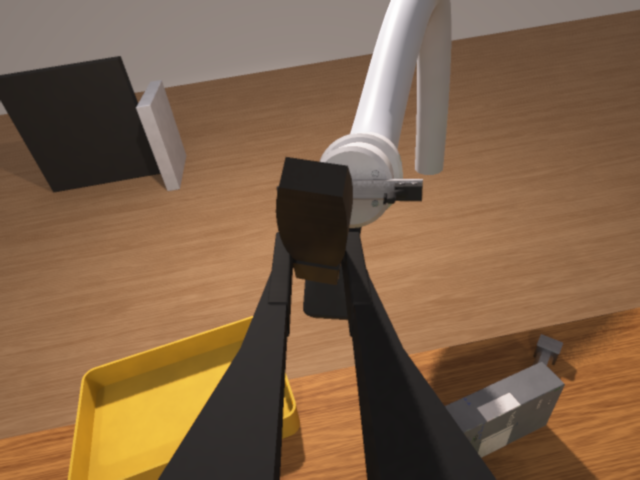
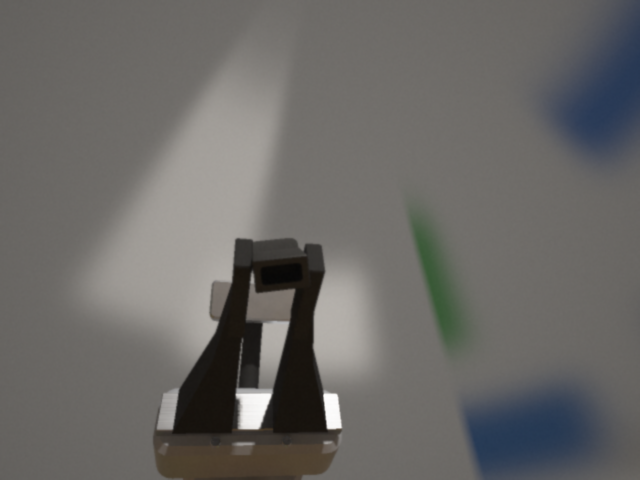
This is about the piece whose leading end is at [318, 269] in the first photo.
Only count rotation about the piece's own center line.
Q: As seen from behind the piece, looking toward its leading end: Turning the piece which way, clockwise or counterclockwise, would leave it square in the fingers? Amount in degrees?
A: Counterclockwise, 10.5°
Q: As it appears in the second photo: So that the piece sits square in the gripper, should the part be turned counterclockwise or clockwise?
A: Clockwise
